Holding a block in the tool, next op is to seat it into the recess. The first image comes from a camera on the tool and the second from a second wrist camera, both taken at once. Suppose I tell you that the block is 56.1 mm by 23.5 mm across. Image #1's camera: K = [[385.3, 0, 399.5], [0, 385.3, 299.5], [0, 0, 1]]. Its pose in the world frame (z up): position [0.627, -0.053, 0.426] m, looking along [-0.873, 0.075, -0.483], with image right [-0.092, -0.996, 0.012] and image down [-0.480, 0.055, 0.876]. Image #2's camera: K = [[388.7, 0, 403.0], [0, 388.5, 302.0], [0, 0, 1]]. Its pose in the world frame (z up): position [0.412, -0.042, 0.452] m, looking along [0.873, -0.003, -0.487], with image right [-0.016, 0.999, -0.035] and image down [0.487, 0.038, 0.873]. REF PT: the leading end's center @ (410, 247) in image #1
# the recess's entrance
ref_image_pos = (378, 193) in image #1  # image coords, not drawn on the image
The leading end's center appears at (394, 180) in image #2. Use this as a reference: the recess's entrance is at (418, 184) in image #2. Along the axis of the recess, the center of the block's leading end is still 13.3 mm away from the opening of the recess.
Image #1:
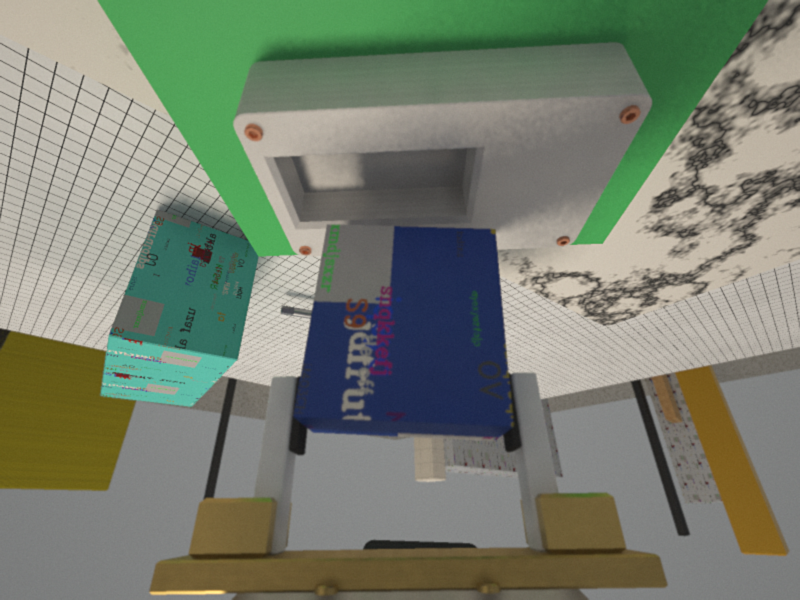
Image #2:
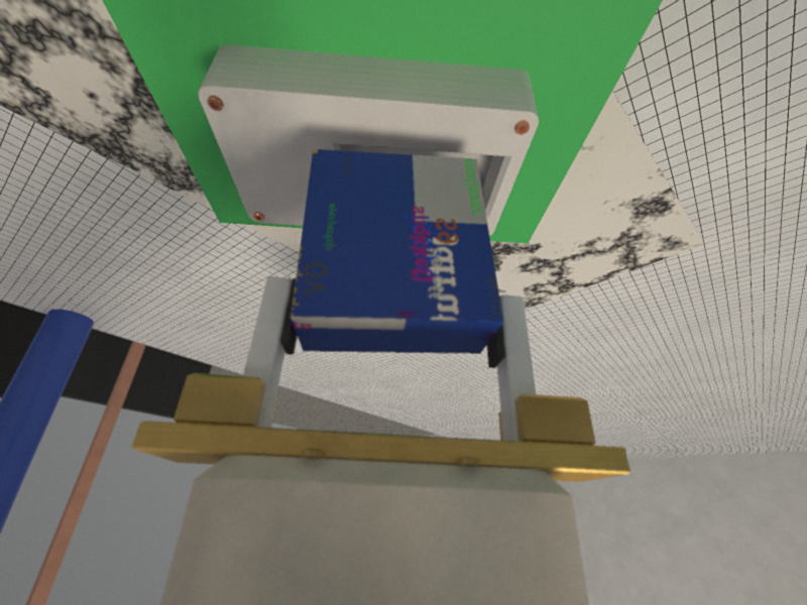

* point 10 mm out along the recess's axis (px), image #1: (378, 215)
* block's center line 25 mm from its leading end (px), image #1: (407, 309)
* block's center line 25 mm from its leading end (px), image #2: (394, 233)
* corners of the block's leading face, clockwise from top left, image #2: (312, 148), (476, 158), (461, 206), (319, 199)
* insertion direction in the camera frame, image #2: [0.04, -0.87, 0.49]
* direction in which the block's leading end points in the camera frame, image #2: [-0.02, -0.87, 0.49]
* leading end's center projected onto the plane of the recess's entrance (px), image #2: (395, 155)
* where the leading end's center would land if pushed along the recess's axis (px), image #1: (409, 218)

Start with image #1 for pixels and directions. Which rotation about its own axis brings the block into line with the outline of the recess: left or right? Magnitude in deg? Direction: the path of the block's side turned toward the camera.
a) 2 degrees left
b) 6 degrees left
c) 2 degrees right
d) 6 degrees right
a

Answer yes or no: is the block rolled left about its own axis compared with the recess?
no

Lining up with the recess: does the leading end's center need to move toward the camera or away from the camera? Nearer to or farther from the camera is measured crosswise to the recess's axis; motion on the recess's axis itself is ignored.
toward

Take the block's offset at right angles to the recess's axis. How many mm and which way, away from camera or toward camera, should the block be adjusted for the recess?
13.4 mm toward the camera.

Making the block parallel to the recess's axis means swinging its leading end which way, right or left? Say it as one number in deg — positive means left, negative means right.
3

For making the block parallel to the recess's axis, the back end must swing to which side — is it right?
yes

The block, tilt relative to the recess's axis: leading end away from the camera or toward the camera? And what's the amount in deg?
0 degrees

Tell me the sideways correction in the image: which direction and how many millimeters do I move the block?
Left, 11.0 mm

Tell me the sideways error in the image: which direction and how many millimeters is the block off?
Right, 11.0 mm

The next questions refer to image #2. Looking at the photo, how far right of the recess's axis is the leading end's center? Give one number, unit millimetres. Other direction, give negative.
-9.7

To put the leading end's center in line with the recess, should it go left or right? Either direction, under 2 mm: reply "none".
right
